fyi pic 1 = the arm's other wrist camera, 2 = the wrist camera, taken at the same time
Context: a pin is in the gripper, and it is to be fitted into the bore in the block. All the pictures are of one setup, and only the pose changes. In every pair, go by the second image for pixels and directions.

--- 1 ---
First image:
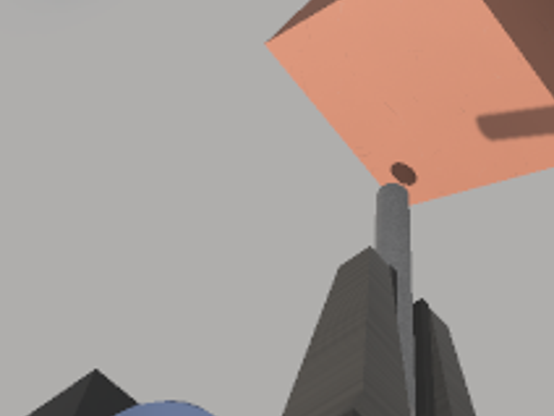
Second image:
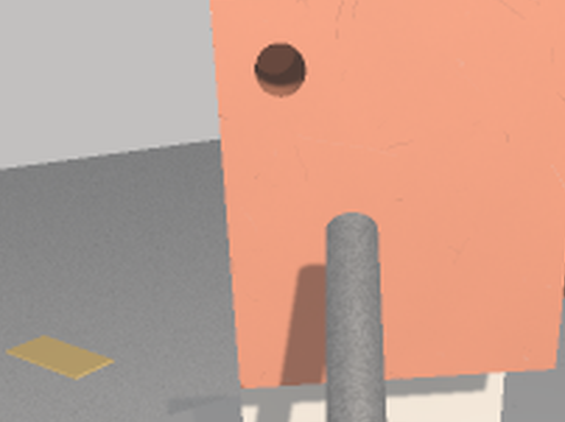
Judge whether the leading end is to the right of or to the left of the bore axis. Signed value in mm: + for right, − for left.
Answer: +8.2

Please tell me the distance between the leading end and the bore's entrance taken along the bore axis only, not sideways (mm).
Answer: 21.6

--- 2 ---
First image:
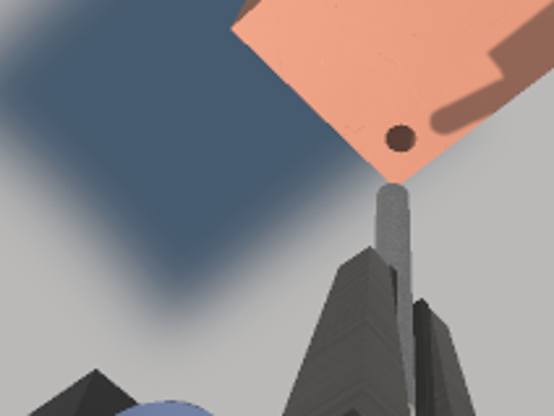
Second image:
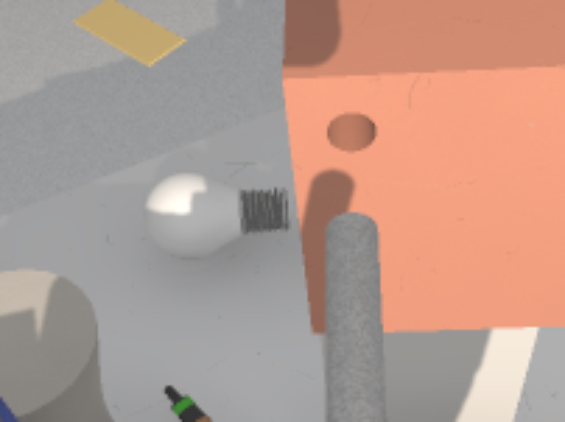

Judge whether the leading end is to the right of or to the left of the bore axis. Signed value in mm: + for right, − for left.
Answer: -0.3

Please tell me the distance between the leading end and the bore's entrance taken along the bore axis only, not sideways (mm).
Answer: 22.1

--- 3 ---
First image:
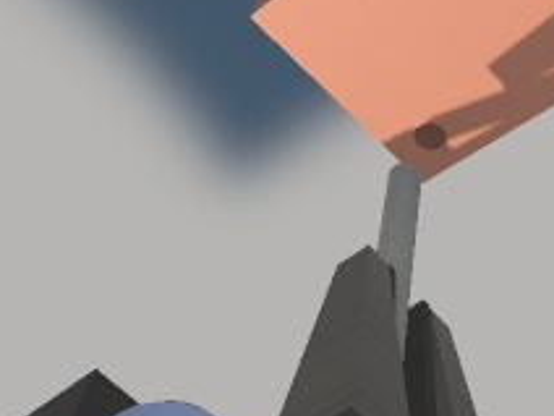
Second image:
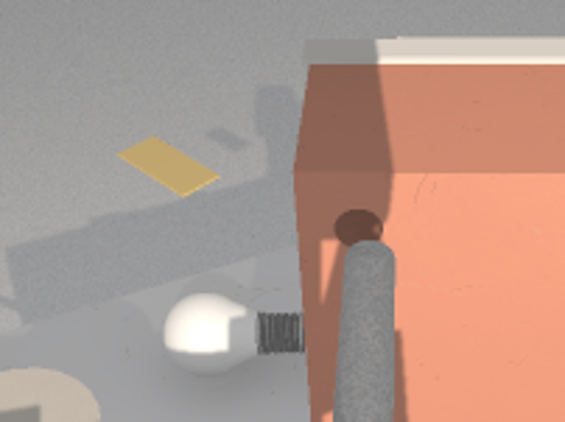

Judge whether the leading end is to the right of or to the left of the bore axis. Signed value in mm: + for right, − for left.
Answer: +1.9

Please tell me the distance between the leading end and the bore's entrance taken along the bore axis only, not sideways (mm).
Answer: 12.4

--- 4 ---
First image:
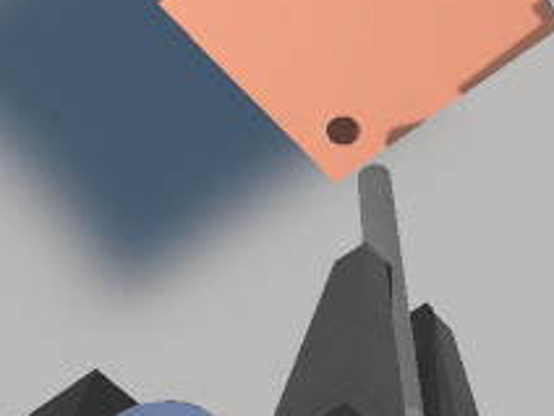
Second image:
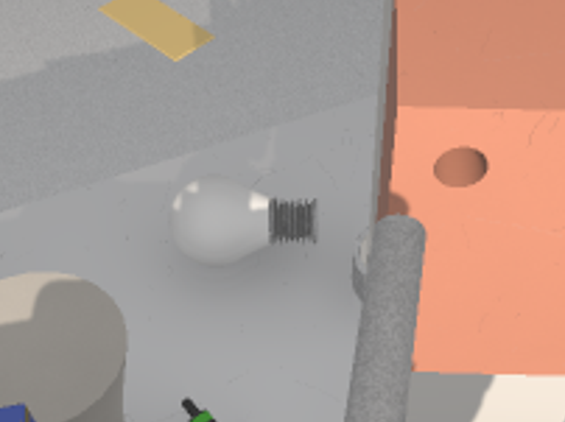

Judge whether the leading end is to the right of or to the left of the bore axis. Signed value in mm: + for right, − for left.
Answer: -8.5

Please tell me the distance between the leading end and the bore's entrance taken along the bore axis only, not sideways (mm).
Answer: 10.5

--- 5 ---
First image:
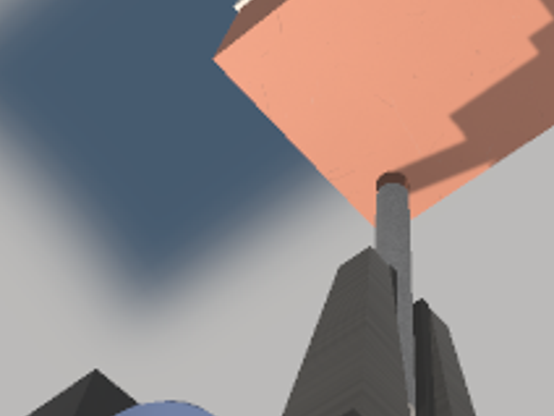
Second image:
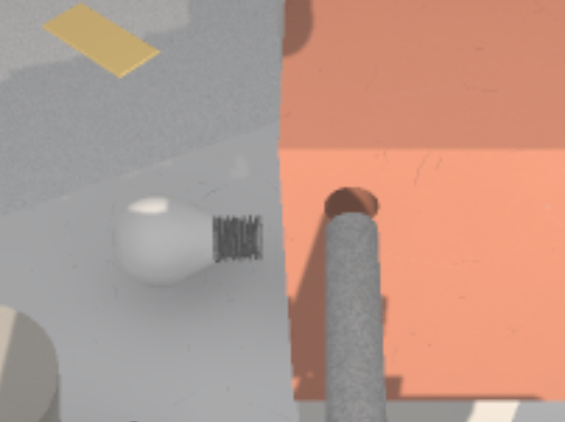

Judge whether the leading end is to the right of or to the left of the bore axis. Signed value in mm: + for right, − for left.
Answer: 0.0

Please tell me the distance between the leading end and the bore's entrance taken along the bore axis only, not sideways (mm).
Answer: 4.4

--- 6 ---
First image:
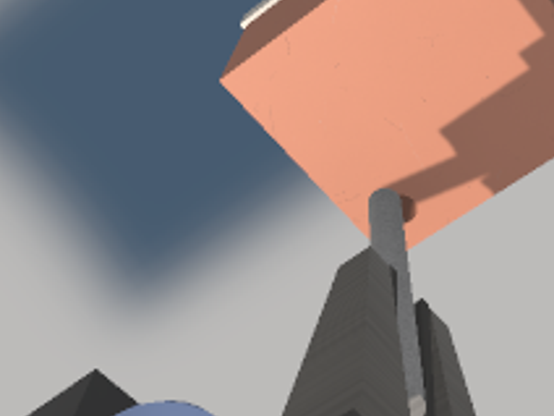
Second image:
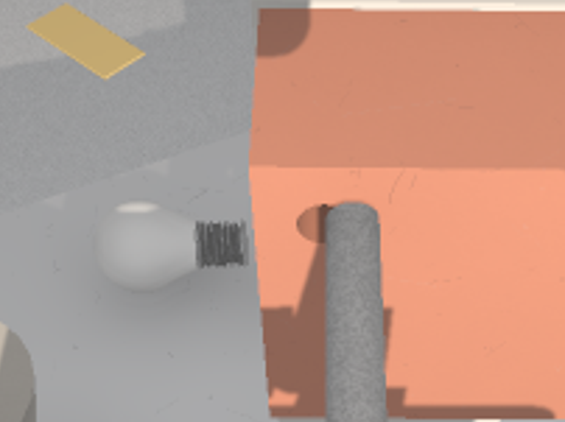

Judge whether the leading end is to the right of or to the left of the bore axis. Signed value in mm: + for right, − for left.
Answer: +3.7

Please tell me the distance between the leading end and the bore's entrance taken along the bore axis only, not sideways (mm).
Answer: 0.4
